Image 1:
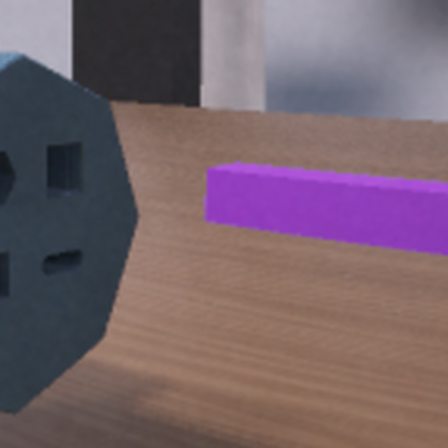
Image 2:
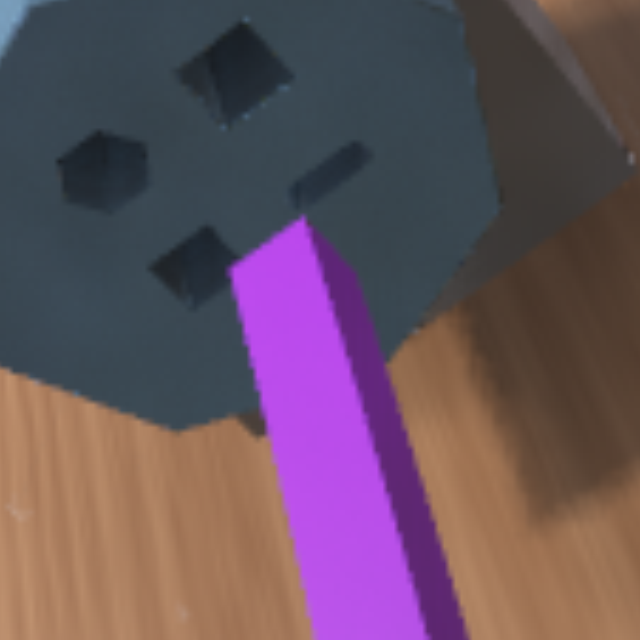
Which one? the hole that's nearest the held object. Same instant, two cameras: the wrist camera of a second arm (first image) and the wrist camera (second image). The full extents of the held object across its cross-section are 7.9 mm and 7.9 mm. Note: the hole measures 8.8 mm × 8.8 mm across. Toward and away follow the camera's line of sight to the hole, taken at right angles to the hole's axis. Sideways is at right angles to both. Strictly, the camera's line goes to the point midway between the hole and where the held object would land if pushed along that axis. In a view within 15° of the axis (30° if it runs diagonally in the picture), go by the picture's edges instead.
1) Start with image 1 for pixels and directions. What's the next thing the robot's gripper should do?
It's lined up and straight, so slide it straight in.
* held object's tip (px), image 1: (220, 191)
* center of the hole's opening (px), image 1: (65, 169)
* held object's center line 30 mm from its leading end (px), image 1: (397, 212)
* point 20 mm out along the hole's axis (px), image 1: (155, 182)
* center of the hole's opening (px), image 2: (234, 75)
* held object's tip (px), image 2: (292, 268)
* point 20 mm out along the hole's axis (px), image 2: (268, 187)
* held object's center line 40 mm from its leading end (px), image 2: (382, 597)
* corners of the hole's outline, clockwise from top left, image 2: (173, 73), (243, 20), (295, 77), (226, 129)
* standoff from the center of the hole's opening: 0.0327 m
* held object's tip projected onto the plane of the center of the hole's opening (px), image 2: (235, 76)
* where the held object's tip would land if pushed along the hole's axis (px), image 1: (65, 170)
